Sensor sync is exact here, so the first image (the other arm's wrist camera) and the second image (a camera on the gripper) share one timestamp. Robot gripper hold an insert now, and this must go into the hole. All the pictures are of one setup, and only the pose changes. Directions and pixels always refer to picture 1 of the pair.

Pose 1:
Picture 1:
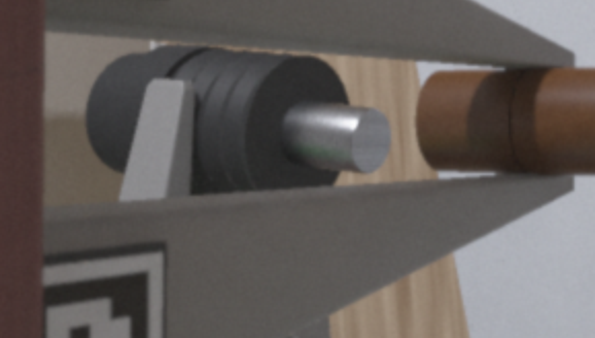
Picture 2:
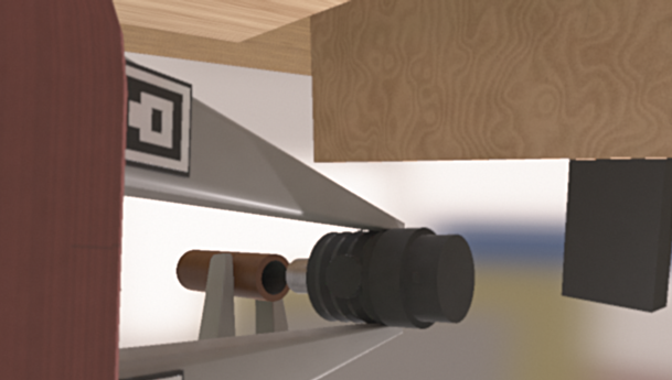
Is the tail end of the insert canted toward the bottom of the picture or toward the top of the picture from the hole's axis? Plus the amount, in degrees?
5° up

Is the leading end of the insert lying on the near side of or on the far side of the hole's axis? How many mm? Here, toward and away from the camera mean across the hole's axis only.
1.7 mm to the far side

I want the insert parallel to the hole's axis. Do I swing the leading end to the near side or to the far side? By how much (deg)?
3° to the far side

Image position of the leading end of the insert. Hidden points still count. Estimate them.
(372, 141)

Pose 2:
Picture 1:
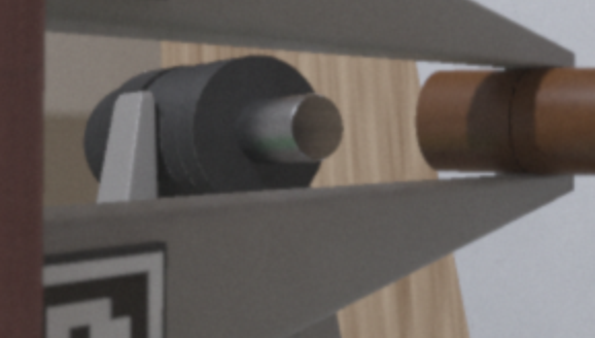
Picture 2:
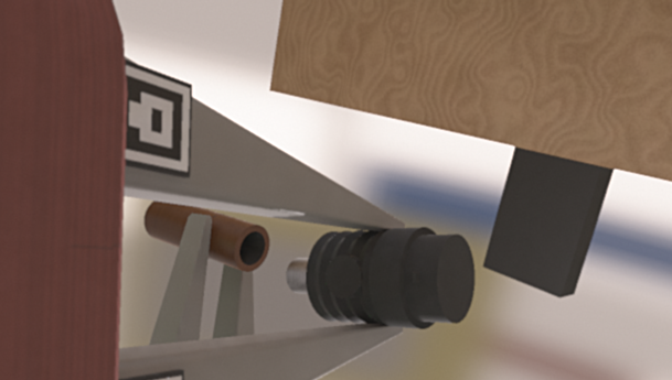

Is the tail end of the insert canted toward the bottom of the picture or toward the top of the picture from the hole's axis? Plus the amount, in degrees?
4° down

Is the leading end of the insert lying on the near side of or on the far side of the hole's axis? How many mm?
3.8 mm to the near side

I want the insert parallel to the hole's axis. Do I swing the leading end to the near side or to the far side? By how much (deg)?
15° to the far side

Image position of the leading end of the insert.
(318, 127)

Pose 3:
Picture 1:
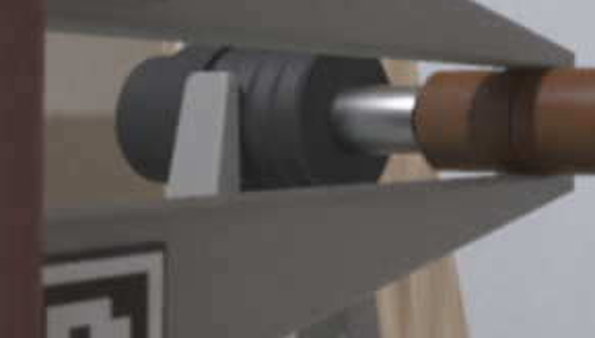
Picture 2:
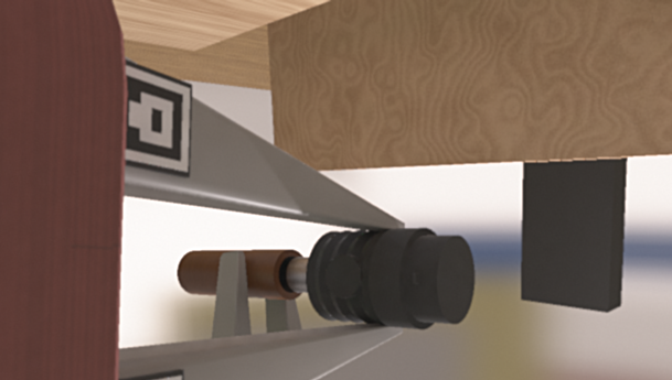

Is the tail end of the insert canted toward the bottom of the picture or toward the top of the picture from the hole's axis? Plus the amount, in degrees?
0°

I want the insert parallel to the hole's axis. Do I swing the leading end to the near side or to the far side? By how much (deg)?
0°

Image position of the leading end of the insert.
(428, 120)

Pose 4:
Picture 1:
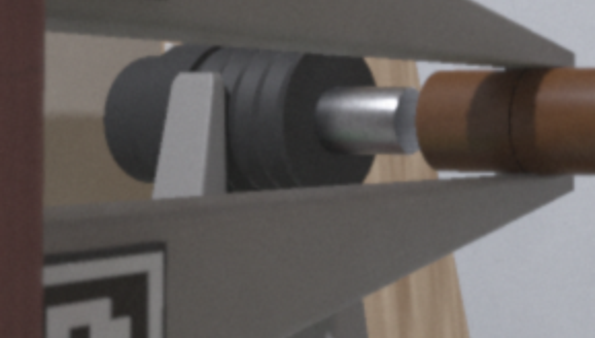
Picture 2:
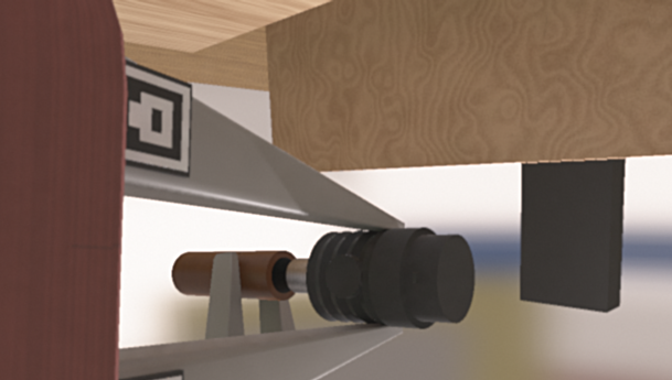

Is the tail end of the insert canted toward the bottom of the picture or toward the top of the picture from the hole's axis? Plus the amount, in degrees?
0°

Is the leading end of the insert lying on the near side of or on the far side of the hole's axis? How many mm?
0.0 mm

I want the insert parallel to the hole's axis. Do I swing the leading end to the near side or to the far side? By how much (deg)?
0°

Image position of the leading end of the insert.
(412, 120)

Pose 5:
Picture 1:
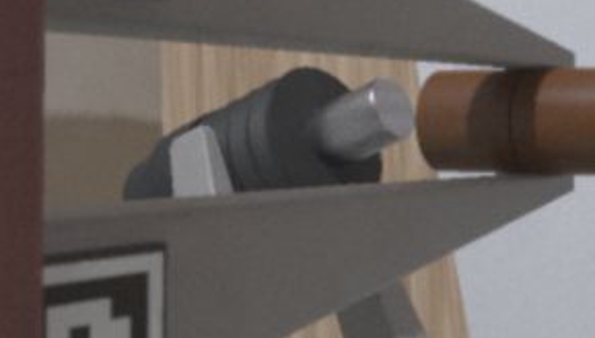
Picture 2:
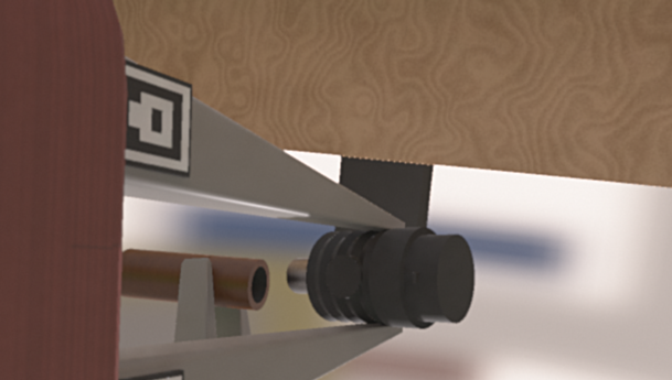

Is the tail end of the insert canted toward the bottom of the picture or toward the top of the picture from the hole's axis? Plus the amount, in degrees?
21° down

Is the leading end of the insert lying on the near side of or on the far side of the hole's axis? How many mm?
4.3 mm to the far side

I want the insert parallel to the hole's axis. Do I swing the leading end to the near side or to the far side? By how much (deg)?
4° to the far side

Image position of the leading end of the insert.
(394, 107)

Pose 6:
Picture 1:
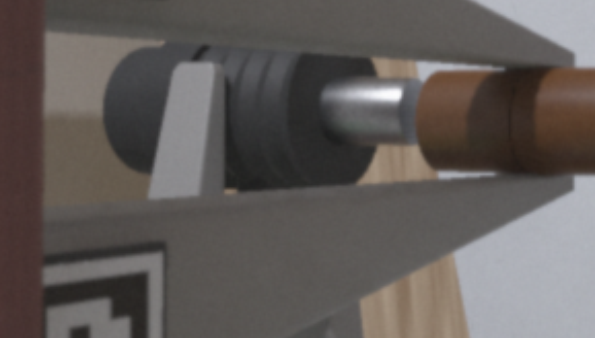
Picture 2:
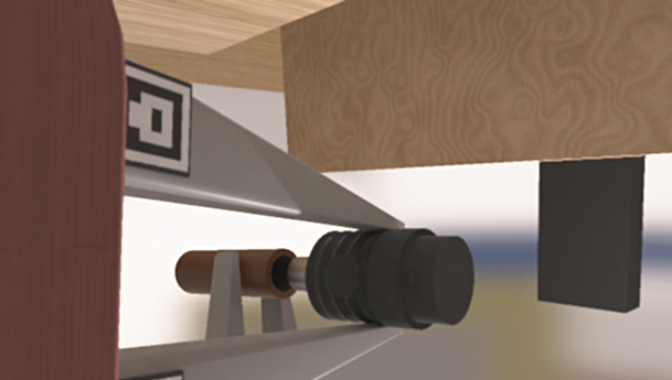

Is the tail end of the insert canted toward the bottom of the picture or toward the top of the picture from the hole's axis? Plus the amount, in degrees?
0°

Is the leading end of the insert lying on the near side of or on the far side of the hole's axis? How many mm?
0.0 mm

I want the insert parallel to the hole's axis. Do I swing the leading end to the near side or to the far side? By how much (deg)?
1° to the near side

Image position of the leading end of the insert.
(416, 111)
